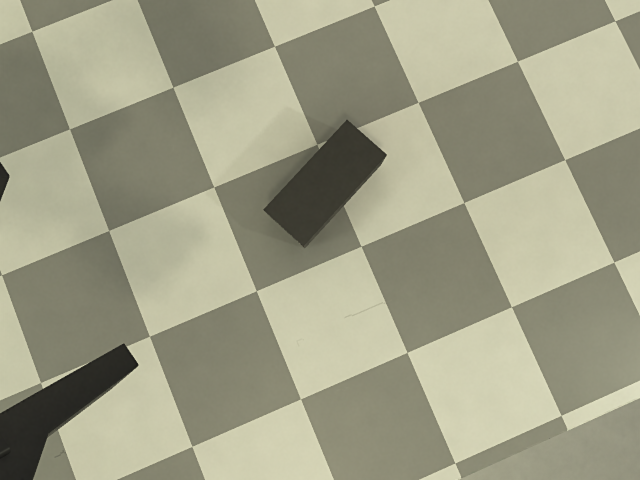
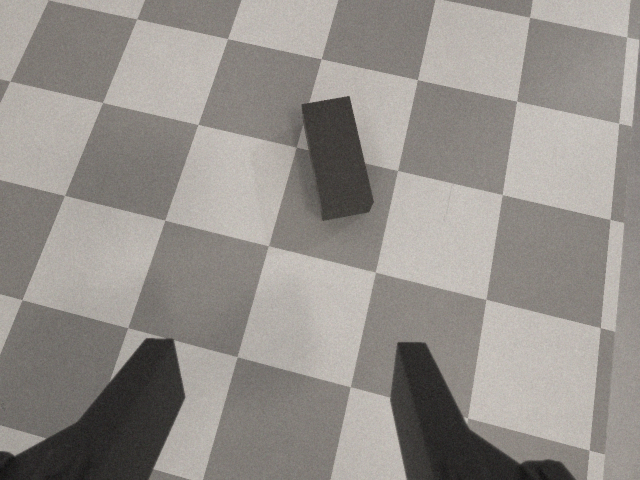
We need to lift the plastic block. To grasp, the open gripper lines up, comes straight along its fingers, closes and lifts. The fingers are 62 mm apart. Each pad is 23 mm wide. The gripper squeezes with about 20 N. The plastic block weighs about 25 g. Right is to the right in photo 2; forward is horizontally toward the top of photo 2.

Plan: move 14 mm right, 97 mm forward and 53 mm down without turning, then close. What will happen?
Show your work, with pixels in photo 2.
Open fingertips: (266, 144) and (392, 146)
Their height above the table: 21 mm
Way in: clear.
The fingers overlap it by 4 mm from their tips.
Width at the pads: 26 mm
Once gripped, the pads press on it about 10° from head-on.
Weight: about 25 g
Center of mass: (335, 159)
The pads can hold that.
Answer: It's held firmly, and lifts cleanly.

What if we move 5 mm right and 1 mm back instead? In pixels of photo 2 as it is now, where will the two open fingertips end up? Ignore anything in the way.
(198, 374) and (412, 377)

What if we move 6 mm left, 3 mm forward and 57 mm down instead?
(218, 341) and (354, 343)
